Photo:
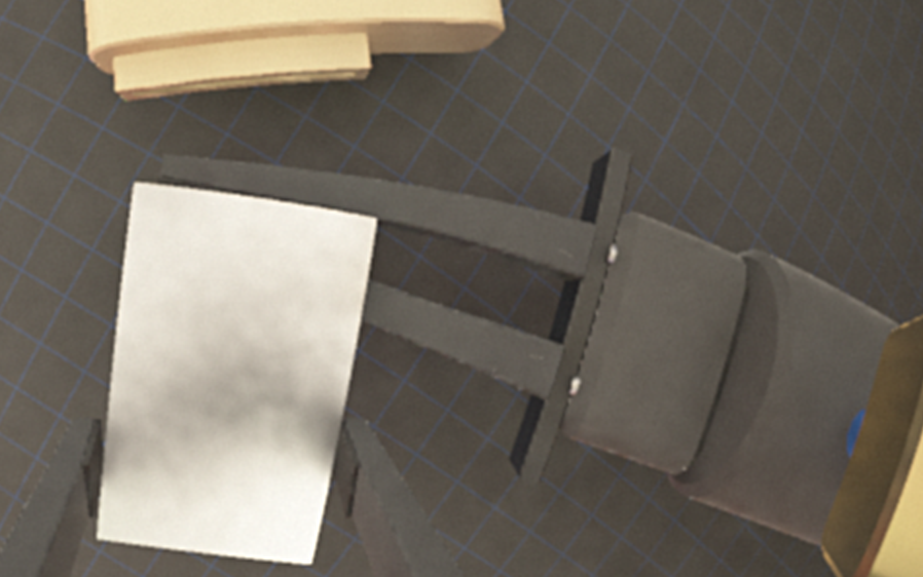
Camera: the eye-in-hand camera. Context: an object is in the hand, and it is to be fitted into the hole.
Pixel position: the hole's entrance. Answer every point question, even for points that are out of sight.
x=243, y=81
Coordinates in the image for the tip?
x=257, y=198
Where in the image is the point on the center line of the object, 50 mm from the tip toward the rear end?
x=227, y=401
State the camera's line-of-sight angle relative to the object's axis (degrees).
87 degrees
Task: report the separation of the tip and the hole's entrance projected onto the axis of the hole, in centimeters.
3.42 cm
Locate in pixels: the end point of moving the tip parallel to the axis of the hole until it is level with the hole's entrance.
x=243, y=61
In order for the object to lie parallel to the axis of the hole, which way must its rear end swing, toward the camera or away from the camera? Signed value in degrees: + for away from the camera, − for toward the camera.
-2
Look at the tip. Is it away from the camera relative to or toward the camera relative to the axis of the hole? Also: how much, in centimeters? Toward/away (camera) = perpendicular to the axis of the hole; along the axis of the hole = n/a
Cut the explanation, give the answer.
Toward, 1.83 cm
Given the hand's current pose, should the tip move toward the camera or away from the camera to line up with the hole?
Away
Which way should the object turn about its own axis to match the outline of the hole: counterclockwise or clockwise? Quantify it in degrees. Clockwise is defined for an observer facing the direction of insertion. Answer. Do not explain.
Counterclockwise, 6 degrees
